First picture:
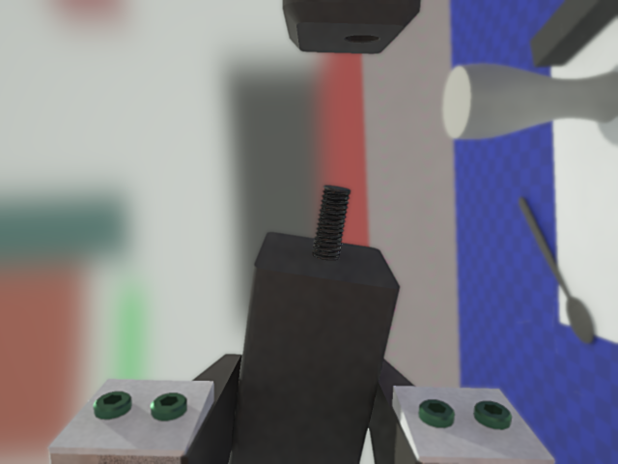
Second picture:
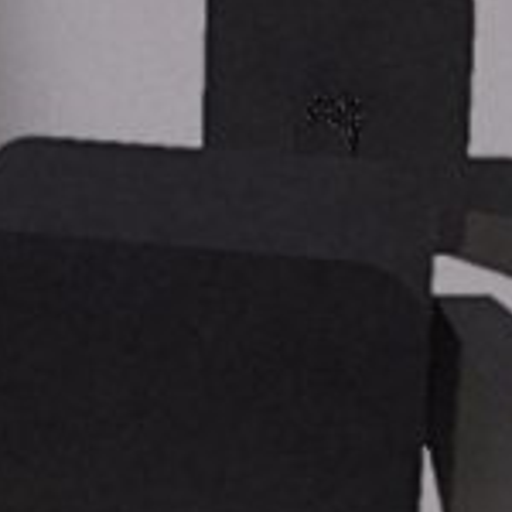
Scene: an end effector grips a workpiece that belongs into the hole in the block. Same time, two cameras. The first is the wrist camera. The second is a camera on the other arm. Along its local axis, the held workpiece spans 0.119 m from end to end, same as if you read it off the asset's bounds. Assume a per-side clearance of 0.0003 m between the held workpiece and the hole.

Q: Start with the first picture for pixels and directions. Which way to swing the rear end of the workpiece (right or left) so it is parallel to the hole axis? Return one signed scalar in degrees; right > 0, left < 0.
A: +7
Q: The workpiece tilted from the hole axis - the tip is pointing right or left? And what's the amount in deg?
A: 7 degrees right
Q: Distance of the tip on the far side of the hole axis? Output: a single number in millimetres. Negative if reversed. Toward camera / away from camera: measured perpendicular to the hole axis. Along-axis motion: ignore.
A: -3.6
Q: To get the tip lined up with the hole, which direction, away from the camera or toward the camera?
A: away
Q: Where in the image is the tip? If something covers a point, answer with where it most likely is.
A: [337, 187]
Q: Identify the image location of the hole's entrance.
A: [362, 39]
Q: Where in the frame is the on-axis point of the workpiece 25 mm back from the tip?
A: [317, 303]
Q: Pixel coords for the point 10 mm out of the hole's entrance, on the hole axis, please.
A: [359, 94]
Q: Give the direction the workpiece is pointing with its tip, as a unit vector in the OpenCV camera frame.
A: [0.16, -0.96, -0.24]
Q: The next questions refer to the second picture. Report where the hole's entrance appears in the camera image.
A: [237, 244]
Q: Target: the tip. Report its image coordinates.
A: [321, 153]
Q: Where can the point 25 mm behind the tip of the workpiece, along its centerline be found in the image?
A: [342, 94]
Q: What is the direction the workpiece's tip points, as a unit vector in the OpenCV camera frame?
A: [-0.19, 0.11, -0.98]
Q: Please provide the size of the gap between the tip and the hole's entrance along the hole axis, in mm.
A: 27.9
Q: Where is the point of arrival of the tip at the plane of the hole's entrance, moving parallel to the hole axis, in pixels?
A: [281, 296]
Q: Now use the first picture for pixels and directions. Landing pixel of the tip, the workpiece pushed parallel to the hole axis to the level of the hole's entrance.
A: [343, 34]
